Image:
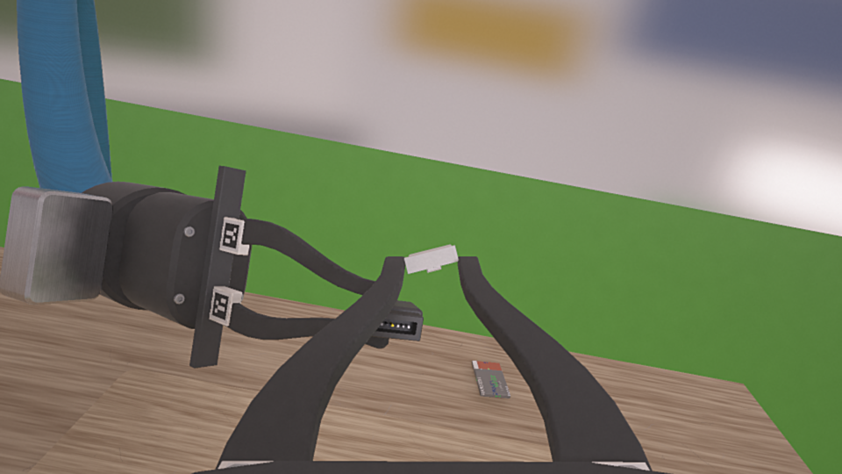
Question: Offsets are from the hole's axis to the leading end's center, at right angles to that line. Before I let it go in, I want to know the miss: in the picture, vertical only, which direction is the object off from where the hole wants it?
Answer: Up
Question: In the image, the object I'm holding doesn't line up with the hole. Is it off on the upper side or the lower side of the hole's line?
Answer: upper
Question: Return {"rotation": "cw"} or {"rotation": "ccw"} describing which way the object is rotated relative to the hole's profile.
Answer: {"rotation": "ccw"}
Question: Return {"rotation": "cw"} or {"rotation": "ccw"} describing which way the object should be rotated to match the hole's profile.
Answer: {"rotation": "cw"}
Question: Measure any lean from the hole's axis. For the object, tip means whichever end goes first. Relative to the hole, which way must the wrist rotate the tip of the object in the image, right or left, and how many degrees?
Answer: Left, 14 degrees
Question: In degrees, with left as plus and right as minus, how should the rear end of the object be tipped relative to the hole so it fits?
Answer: -14°
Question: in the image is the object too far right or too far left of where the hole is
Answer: too far right
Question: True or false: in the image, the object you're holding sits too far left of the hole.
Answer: False
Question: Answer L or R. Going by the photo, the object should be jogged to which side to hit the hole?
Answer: L
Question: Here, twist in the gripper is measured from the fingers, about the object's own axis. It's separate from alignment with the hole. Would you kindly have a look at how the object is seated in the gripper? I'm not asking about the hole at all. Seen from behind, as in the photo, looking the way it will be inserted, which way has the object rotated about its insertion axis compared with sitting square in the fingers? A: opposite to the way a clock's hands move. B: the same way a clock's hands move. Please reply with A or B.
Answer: A
